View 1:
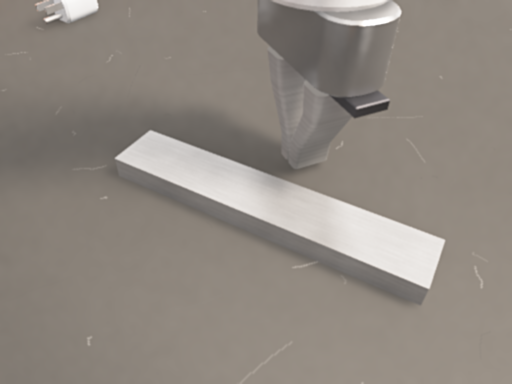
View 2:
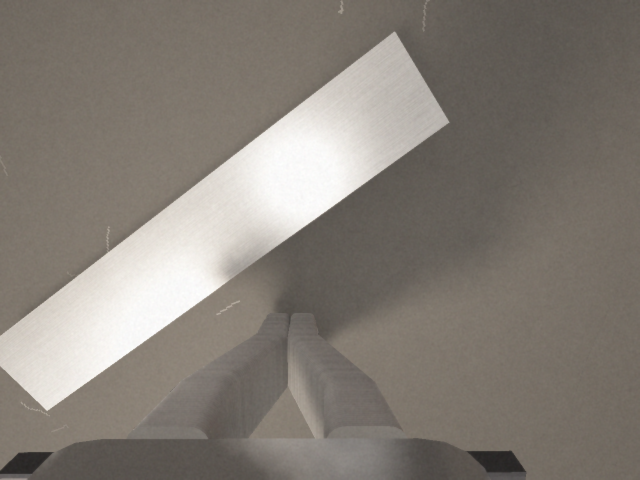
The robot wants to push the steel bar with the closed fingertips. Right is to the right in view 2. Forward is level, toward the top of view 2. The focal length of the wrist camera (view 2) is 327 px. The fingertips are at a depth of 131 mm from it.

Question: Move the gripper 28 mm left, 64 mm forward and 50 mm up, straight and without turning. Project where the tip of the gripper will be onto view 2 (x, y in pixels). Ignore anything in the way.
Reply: (133, 185)

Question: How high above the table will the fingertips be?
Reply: 56 mm

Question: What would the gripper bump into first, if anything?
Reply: Nothing

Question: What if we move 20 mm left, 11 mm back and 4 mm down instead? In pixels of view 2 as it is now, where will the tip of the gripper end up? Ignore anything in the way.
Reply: (244, 358)
